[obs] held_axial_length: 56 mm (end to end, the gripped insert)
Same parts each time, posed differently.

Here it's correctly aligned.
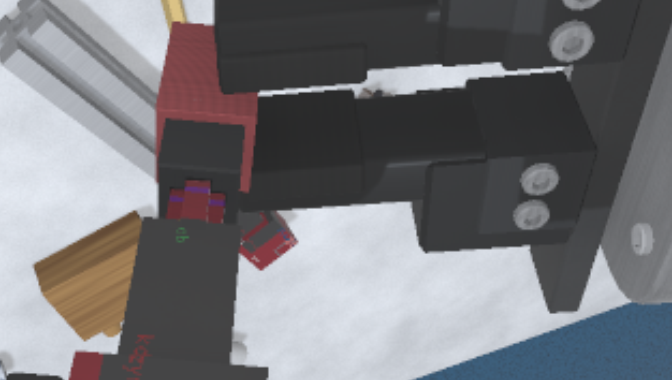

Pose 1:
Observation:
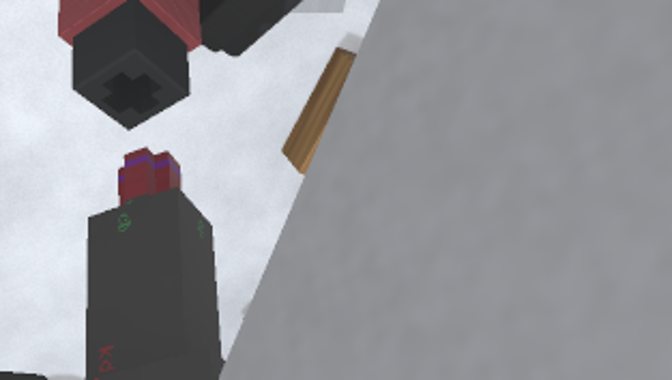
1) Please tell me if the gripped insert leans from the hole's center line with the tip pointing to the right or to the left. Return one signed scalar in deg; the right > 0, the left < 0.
0.1

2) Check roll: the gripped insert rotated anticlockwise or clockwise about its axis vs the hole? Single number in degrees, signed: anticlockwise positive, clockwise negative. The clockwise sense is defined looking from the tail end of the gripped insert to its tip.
-11.6

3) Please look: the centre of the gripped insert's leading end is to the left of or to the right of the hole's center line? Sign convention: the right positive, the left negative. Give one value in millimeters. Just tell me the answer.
2

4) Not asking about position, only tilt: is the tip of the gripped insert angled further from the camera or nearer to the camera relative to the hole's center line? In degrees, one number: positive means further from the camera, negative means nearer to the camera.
0.1

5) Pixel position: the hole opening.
(131, 93)

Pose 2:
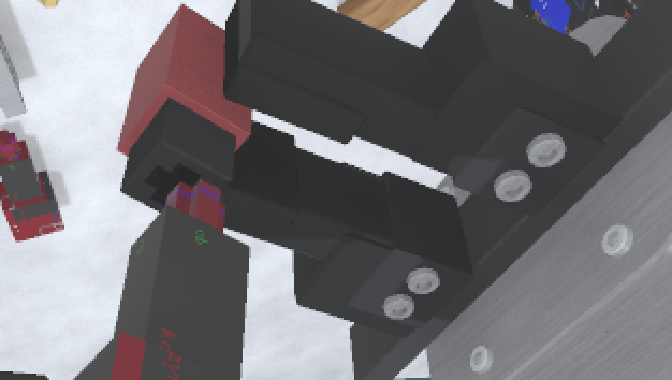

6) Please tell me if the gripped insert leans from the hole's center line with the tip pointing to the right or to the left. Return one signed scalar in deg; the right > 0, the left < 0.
-0.3

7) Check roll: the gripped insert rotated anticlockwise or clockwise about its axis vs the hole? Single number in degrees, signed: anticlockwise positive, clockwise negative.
0.2

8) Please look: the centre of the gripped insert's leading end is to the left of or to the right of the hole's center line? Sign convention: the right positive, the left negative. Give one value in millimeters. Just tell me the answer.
3

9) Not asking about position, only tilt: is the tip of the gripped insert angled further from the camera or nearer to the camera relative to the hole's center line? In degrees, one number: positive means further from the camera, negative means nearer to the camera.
-2.4

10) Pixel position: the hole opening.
(175, 187)

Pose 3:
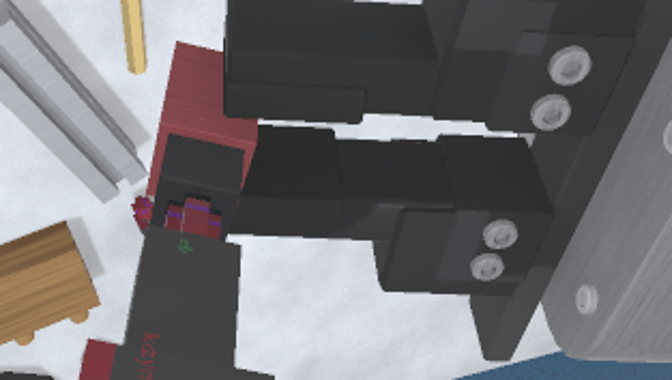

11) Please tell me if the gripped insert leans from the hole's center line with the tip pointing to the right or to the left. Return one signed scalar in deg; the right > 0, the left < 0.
-0.2

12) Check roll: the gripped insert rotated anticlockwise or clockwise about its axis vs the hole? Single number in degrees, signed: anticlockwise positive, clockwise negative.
-0.6

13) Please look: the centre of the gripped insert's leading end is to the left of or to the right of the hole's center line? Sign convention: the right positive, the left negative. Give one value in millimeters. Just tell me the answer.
0

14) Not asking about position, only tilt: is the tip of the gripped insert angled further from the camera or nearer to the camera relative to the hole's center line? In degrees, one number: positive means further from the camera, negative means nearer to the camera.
3.1

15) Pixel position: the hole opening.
(193, 214)

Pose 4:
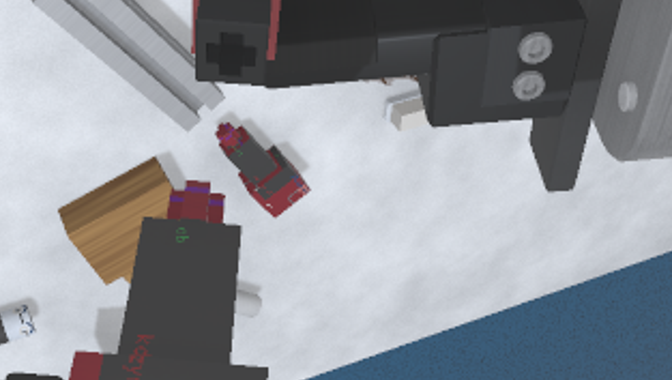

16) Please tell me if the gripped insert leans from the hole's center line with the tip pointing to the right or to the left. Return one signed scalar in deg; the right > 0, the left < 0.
0.0

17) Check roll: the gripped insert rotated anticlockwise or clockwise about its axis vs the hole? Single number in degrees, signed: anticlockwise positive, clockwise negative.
-0.7

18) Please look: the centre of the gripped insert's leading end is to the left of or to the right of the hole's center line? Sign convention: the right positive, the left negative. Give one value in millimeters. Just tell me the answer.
-2

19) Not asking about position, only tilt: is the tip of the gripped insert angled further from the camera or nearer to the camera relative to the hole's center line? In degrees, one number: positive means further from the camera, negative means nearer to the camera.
0.0

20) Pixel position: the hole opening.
(231, 55)

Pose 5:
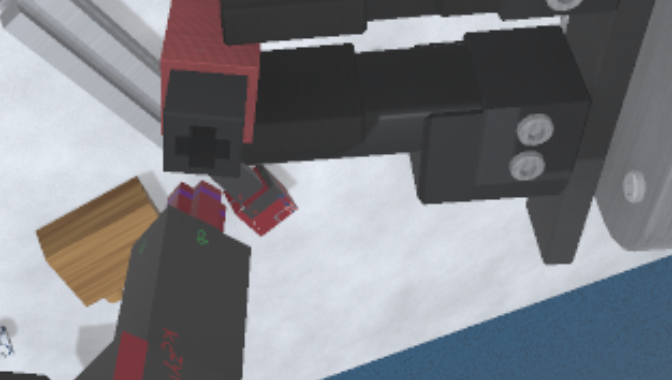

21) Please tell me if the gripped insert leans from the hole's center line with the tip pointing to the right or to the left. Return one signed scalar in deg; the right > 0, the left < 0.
0.4

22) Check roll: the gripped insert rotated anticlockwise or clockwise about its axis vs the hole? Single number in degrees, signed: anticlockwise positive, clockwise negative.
-30.6

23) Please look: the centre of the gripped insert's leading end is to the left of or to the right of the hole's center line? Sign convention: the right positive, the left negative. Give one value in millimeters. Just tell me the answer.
0

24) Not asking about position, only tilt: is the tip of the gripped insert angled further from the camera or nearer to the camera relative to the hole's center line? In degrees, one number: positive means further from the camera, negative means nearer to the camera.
1.6

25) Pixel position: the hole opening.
(202, 147)

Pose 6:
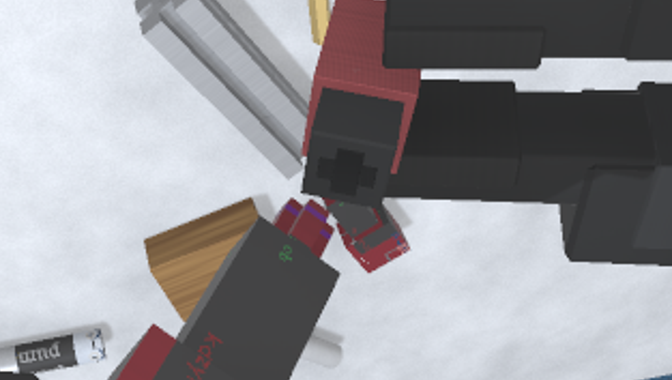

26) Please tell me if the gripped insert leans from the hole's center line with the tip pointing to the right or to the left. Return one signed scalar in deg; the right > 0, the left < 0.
11.0

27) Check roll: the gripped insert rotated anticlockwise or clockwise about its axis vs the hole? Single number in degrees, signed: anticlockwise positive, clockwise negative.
-23.6

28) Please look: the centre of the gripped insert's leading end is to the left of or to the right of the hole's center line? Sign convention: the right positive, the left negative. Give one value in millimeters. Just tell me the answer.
-4

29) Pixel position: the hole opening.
(346, 172)

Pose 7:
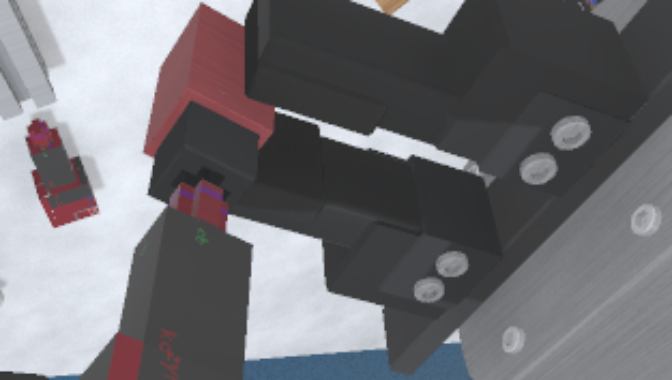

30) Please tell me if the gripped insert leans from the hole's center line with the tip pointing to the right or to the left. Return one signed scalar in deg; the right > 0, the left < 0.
0.2

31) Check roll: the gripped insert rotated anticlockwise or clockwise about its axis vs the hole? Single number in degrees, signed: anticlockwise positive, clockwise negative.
0.0

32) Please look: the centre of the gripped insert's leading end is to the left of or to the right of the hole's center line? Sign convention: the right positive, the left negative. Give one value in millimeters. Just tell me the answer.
0

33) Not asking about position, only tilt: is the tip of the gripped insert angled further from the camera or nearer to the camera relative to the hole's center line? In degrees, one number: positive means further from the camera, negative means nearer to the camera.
-0.1

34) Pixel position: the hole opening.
(200, 189)
